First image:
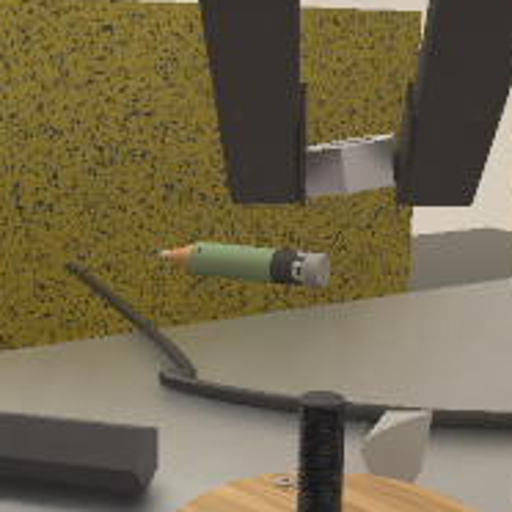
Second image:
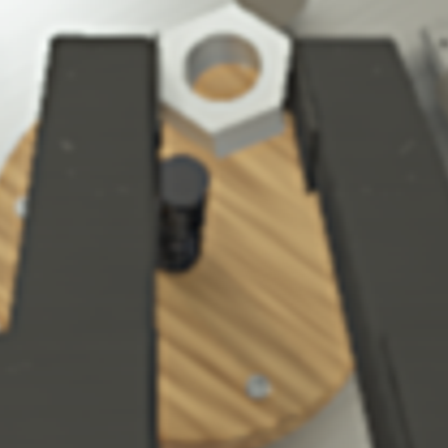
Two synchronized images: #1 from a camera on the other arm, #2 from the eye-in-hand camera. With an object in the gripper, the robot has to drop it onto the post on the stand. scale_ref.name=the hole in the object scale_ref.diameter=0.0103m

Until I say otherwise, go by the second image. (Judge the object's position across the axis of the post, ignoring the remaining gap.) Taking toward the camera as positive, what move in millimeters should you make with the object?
-7 mm
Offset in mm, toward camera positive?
7 mm
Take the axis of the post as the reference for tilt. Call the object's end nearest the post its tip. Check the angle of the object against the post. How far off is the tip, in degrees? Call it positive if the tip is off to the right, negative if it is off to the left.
+9.7°
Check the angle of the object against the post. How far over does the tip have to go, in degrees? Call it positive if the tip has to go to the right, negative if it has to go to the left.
-9.7°
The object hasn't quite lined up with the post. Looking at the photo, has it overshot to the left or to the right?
It has overshot to the right.
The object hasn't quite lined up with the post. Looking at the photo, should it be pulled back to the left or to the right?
It should be pulled back to the left.
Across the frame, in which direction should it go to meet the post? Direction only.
left
